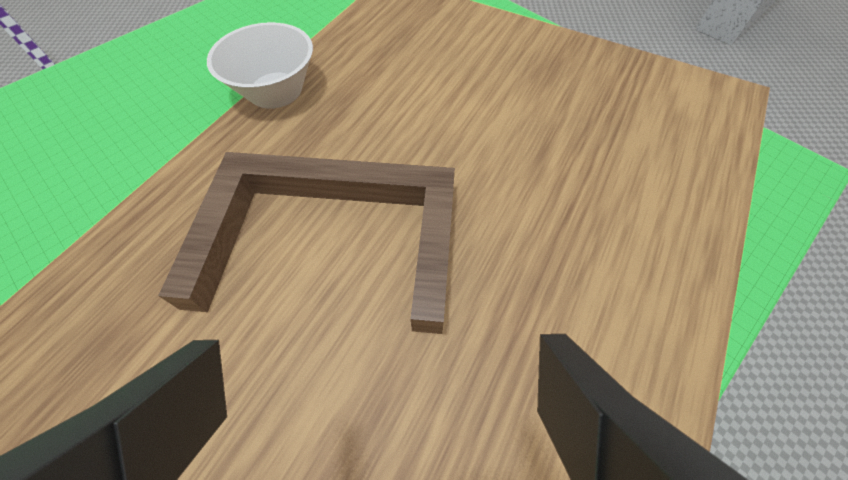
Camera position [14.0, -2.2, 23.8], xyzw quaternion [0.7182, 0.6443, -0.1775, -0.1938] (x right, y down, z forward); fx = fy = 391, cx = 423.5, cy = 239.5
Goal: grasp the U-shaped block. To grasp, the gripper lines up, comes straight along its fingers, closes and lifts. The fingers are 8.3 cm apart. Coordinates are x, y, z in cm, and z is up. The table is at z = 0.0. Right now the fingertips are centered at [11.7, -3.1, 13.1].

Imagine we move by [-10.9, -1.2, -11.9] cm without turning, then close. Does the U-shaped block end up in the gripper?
No.
